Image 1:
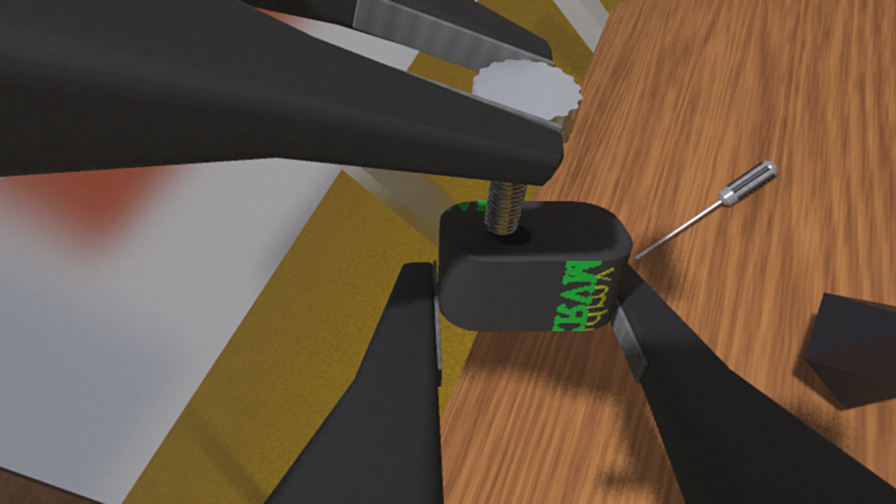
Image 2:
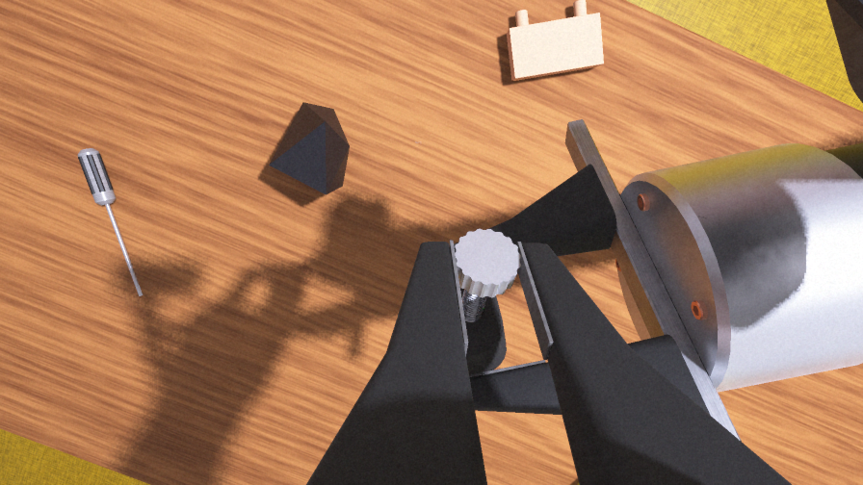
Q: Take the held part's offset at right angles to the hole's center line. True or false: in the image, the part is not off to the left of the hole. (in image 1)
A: False

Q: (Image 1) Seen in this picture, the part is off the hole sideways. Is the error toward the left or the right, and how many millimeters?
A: Toward the left, 2.0 mm

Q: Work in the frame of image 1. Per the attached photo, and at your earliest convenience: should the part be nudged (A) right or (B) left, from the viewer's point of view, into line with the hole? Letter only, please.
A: A

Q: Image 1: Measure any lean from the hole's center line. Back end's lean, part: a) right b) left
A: a

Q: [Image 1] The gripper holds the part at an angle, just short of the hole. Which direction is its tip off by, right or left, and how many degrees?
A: Left, 4 degrees

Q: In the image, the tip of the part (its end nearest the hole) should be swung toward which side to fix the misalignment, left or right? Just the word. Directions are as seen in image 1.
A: right

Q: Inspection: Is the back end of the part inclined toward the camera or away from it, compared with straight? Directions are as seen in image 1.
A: The back end is inclined 15° toward the camera.

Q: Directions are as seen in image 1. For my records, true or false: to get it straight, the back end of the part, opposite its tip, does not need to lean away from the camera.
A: False
